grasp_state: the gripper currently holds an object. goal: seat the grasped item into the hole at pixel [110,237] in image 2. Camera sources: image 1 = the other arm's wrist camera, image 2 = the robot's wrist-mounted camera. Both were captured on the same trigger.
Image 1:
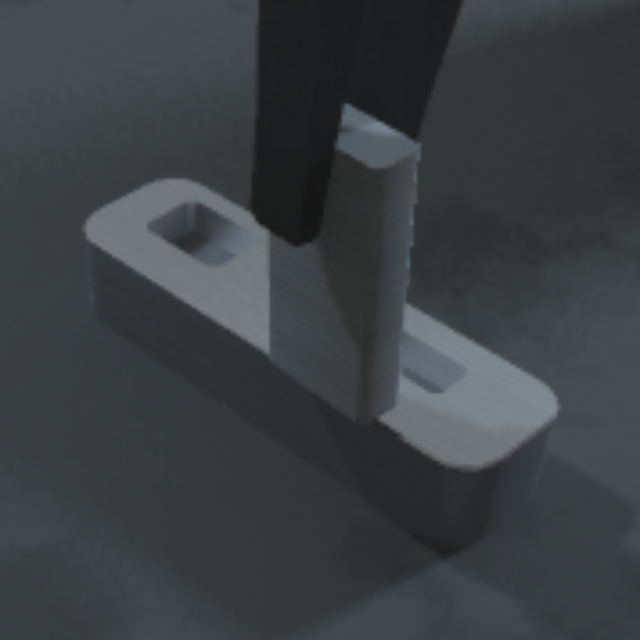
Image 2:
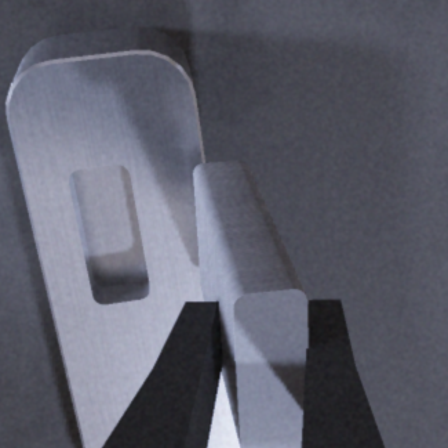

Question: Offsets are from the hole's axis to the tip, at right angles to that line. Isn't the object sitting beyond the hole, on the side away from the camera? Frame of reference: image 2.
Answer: No
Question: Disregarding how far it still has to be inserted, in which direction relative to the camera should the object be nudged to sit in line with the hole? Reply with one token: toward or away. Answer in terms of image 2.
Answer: away
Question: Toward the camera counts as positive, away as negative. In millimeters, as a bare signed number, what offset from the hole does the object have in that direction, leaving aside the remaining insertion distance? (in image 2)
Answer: 1.4
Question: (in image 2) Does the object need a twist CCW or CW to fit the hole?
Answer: It needs a 4° twist CCW.
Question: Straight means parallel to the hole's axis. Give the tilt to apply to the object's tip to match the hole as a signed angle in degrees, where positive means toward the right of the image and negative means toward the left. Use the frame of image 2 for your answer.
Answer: +3°
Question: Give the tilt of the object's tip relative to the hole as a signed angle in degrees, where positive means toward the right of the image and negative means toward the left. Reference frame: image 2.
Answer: -3°
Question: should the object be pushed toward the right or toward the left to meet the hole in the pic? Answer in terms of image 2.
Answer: toward the left
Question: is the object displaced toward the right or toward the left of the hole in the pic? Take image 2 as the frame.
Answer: toward the right
